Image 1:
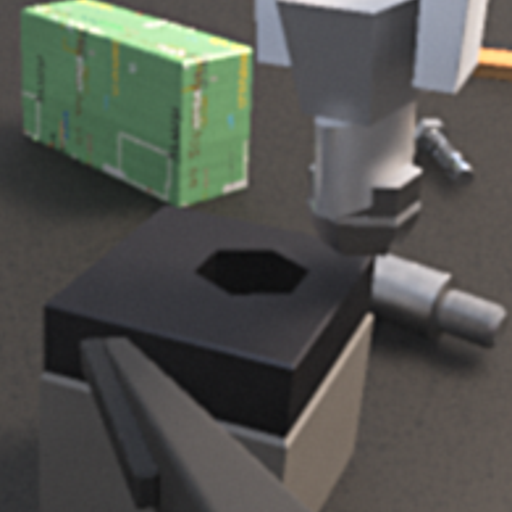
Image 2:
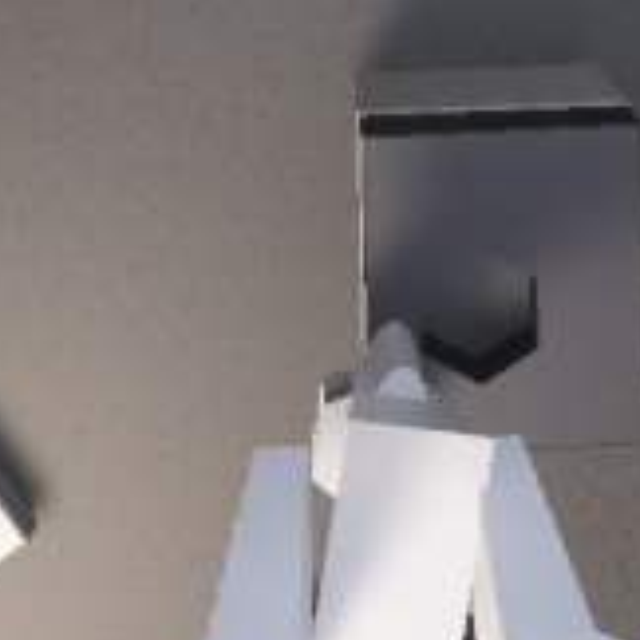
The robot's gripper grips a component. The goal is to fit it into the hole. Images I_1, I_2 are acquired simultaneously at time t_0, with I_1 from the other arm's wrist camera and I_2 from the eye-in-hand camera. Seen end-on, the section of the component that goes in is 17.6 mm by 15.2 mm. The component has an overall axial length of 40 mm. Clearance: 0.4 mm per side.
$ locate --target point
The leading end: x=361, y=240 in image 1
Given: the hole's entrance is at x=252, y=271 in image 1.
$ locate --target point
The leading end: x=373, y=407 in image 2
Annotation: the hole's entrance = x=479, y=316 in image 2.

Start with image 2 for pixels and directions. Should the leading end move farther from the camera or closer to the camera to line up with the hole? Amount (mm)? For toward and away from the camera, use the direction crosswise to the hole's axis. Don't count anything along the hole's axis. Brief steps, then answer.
Image 2: leading end at x=373, y=407, hole at x=479, y=316
Image 1: leading end at x=361, y=240, hole at x=252, y=271
Let g be the gap along the axis, d the offset away from image 2's camera, and s the offset to the right in image 2
s ≈ -15.7 mm
In image 2 it looks 7.2 mm out along the axis: 0.36 g + 0.93 d + 0.1 s = 7.2
In image 1 it looks 6.0 mm out along the axis: 0.9 g + 0.42 d + 0.09 s = 6.0
Solving: g = 4.7 mm, d = 7.6 mm
Answer: Closer, 7.6 mm
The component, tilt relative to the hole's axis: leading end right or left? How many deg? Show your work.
Leading end at x=373, y=407
30 mm back along its center line: x=390, y=530
If it were straight, that would be at x=378, y=532
The difference has a component of 12.0 px right
At about 9.21 px/mm, that's 12.0 / 9.21 = 1.3 mm
Its tail end leans asin(1.3 / 30) = 2° that way, so its leading end points left
Answer: Left, 2 degrees
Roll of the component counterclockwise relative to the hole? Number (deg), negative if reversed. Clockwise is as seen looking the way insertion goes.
-11
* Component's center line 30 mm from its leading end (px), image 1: x=370, y=52
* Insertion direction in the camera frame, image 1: [0.04, 0.90, 0.43]
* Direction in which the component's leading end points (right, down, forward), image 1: [0.08, 0.91, 0.41]
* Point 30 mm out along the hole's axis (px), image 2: x=505, y=418
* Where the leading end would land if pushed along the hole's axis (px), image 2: x=372, y=391
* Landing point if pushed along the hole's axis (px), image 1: x=358, y=268
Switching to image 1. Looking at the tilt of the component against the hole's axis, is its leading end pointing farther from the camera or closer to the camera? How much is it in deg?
0 degrees
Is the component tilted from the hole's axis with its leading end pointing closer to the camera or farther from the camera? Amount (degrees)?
0 degrees
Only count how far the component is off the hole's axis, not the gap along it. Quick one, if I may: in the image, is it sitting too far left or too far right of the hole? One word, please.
right
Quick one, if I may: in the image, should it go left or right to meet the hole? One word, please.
left
